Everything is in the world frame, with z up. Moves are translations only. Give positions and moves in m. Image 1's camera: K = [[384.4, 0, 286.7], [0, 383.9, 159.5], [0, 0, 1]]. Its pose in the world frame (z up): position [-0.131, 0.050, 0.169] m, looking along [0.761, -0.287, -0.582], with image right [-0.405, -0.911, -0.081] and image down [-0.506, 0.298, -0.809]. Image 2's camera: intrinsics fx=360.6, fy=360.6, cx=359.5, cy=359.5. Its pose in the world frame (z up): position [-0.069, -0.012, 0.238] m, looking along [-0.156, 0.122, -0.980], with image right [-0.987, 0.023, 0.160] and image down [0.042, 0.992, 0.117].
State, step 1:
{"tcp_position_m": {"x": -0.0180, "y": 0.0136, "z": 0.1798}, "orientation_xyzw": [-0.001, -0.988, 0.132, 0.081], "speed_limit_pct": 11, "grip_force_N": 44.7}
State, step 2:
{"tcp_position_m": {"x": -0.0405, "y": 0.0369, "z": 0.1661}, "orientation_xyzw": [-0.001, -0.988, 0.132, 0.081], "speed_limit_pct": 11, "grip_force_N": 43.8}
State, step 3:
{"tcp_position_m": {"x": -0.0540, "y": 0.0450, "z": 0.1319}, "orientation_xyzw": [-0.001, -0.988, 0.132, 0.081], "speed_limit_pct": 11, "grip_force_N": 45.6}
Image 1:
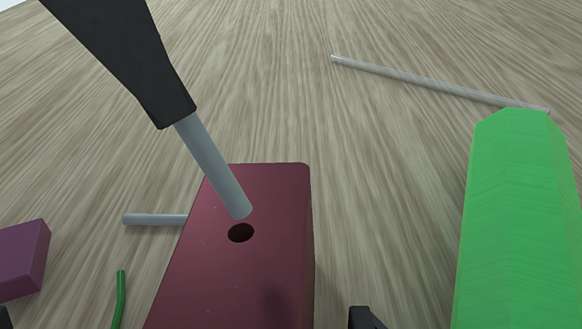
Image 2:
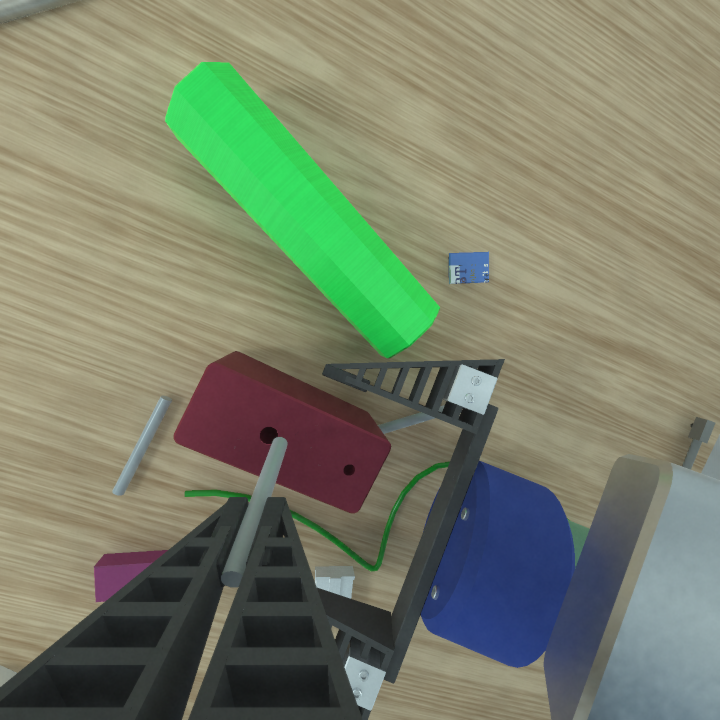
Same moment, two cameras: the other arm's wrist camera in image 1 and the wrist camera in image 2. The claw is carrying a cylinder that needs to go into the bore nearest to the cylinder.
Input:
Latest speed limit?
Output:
11%

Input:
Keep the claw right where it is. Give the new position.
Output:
{"x": -0.0540, "y": 0.0450, "z": 0.1319}

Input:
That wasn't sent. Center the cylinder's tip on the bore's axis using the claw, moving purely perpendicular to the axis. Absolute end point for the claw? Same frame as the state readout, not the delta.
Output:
{"x": -0.0488, "y": 0.0456, "z": 0.1319}

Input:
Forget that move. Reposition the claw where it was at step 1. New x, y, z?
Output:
{"x": -0.0180, "y": 0.0136, "z": 0.1798}
